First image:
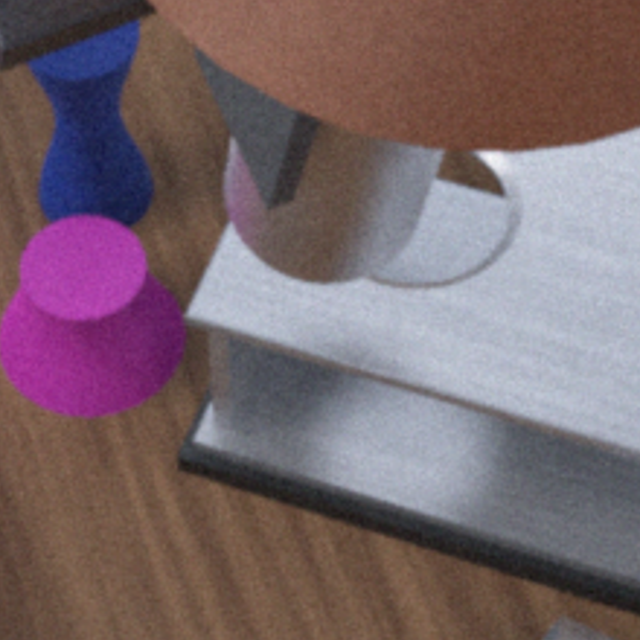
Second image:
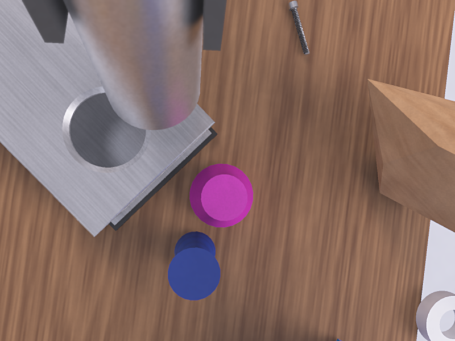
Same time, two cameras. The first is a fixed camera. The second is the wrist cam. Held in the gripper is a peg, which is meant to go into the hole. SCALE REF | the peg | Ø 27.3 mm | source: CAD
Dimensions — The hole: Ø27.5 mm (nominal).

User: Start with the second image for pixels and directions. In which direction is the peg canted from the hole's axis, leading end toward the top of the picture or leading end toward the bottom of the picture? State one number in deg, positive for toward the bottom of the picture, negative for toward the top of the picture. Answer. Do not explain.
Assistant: +15

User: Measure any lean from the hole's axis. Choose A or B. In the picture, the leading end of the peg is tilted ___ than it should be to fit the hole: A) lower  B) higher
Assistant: A

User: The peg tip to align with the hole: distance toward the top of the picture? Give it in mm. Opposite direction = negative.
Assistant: -9.4

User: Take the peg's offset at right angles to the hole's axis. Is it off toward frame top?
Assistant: Yes
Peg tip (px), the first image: [323, 191]
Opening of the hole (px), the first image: [415, 202]
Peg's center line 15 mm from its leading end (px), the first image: [335, 147]
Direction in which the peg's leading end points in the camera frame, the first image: [-0.03, 0.36, 0.93]
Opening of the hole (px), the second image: [107, 129]
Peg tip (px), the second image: [154, 87]
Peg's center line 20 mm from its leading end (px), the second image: [146, 48]
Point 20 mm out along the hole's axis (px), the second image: [91, 121]
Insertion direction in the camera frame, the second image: [-0.08, 0.02, 1.00]
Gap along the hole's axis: 25.9 mm
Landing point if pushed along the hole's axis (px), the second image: [162, 104]
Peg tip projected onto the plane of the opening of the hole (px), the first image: [323, 298]
